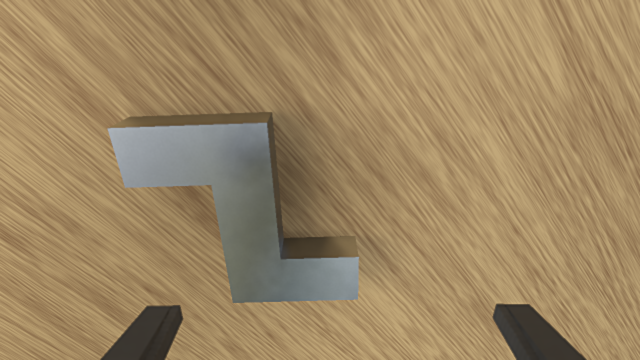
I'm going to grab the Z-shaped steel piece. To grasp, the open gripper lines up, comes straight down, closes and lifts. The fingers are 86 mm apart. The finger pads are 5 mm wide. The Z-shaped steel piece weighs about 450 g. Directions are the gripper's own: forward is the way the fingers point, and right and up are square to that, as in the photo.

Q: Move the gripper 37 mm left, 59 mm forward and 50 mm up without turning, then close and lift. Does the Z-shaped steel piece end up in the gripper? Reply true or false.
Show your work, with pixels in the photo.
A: Open fingertips: (116, 88) and (349, 87)
Their height above the table: 7 mm
Way in: clear.
Between the pads: nothing. They close 8 mm to the side of it.
Answer: false
